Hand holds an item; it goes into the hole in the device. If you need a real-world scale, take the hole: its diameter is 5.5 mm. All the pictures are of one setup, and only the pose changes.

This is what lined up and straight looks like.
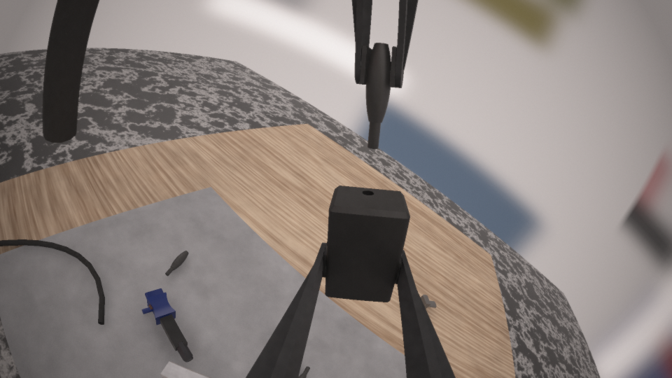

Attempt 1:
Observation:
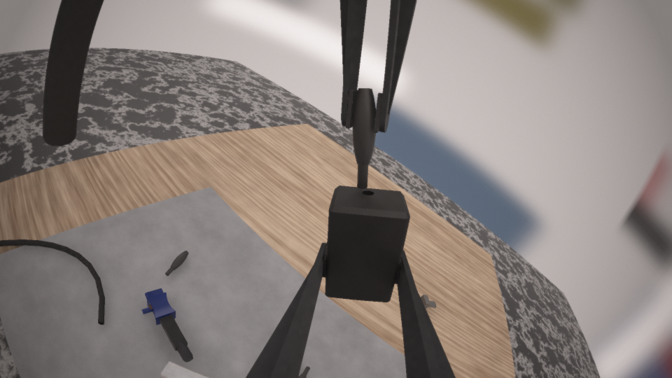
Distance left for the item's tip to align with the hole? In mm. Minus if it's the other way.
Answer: -3.0
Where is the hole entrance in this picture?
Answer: [368, 192]
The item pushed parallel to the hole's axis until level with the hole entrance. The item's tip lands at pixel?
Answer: [361, 191]
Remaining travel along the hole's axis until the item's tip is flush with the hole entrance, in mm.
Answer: 2.0 mm

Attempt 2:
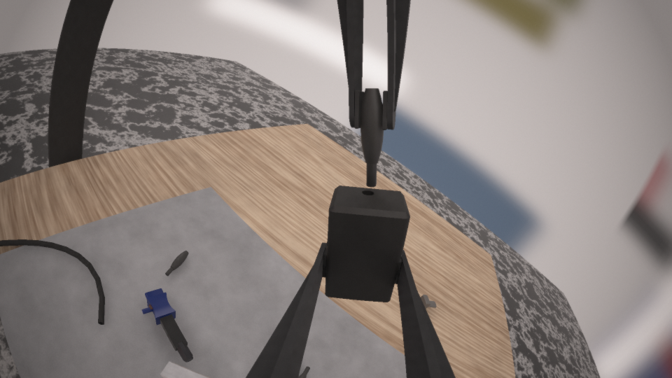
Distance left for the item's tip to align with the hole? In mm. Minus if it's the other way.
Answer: 1.1
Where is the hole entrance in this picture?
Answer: [368, 192]
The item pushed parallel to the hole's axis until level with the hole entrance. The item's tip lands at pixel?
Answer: [370, 189]
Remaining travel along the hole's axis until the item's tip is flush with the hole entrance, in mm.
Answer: 2.3 mm

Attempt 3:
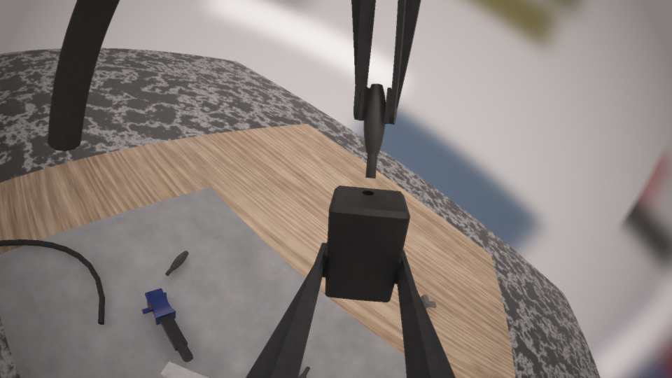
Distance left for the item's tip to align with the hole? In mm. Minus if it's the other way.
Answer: 0.4
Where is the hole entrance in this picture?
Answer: [368, 192]
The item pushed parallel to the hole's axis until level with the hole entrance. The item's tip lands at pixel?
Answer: [369, 190]
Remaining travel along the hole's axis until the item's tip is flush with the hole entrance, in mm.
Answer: 6.1 mm

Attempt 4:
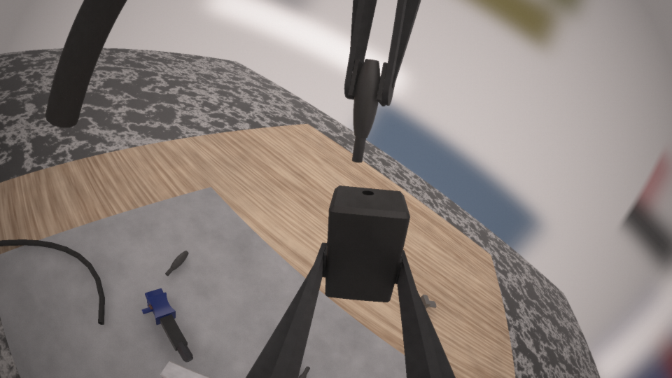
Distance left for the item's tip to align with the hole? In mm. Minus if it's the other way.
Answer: -6.4
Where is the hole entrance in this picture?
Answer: [368, 192]
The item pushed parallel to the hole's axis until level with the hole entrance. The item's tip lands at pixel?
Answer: [354, 190]
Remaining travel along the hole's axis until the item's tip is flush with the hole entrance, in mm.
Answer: 14.4 mm

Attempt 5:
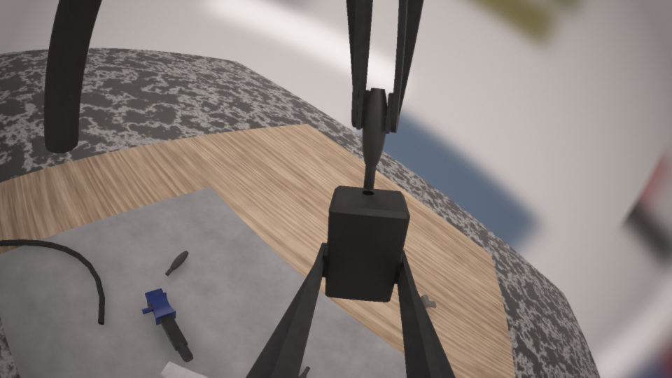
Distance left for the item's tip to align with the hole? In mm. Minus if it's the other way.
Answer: 0.0
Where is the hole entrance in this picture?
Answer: [368, 192]
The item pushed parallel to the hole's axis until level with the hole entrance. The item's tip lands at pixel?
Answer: [367, 192]
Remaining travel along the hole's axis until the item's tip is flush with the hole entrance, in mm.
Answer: 2.4 mm

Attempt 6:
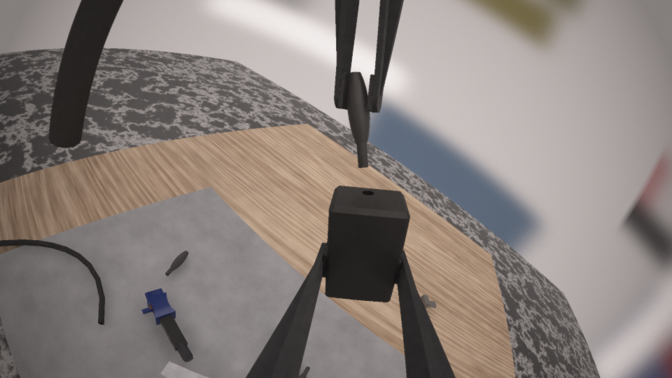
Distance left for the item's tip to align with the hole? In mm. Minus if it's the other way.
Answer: -3.4
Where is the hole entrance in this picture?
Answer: [368, 192]
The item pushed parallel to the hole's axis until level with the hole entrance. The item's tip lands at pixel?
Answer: [361, 188]
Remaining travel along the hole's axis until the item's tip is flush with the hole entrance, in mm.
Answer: 10.7 mm

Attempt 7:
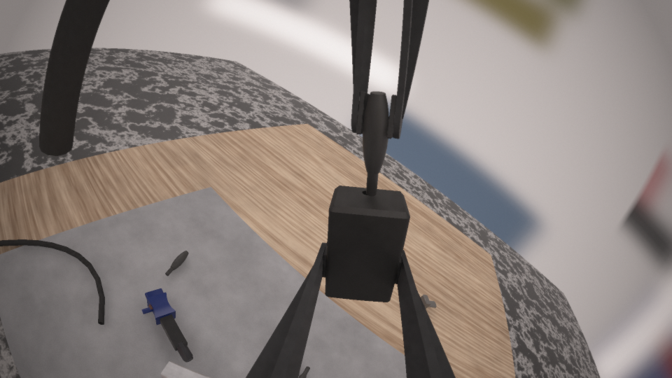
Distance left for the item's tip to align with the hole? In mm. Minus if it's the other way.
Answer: 1.5
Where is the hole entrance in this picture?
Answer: [368, 192]
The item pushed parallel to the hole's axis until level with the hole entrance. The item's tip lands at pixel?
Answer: [370, 196]
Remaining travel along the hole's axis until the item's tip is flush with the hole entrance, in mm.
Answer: 1.6 mm
